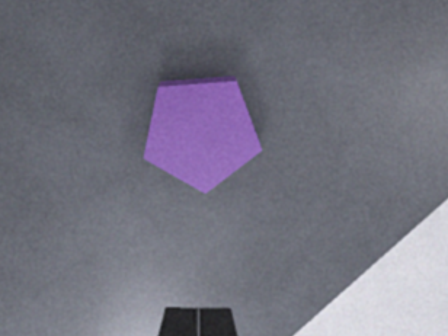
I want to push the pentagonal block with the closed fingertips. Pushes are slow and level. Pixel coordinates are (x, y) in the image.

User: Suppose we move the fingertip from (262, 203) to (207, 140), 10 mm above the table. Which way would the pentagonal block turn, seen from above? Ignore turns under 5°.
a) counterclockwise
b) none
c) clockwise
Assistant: b
